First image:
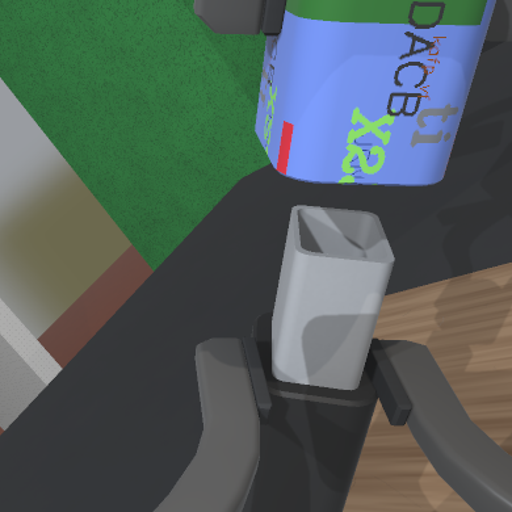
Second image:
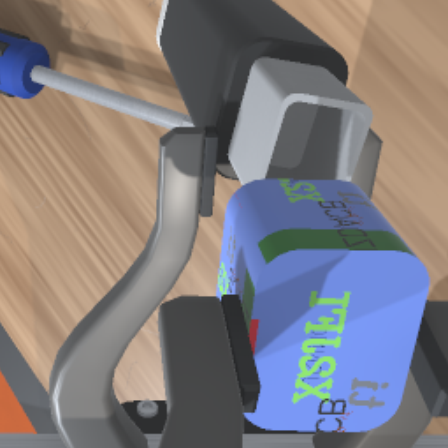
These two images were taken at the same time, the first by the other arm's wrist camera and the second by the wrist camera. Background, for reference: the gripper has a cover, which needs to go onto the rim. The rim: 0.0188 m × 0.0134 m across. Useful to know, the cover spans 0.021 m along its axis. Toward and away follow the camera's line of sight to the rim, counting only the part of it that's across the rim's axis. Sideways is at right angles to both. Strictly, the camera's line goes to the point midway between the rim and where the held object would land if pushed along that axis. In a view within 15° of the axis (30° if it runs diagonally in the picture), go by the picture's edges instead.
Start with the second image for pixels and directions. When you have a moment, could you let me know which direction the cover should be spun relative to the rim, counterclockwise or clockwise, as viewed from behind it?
Clockwise
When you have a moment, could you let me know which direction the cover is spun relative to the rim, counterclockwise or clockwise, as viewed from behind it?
Counterclockwise
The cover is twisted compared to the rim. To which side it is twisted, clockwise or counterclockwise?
Counterclockwise
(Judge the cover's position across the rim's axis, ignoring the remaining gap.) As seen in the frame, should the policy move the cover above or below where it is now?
Above
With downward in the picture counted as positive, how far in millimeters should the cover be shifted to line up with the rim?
-9.3 mm
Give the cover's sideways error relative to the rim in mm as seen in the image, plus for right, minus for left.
-5.5 mm
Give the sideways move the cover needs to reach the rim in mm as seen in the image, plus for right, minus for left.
+5.5 mm
